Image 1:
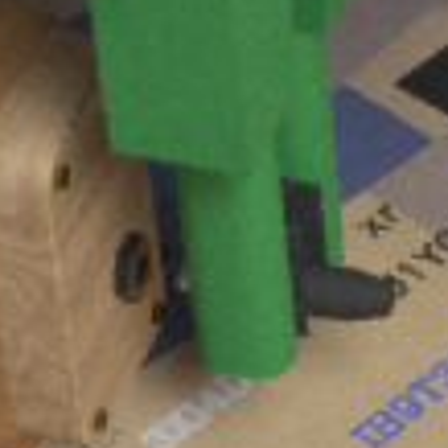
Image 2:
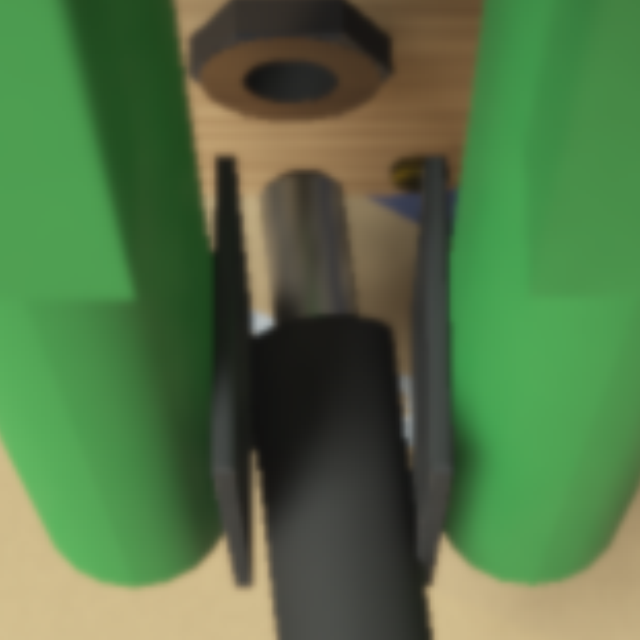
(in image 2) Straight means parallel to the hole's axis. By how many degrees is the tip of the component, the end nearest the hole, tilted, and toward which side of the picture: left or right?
6.3° to the left
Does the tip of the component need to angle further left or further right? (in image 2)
Further right
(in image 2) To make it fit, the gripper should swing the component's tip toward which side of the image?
Right
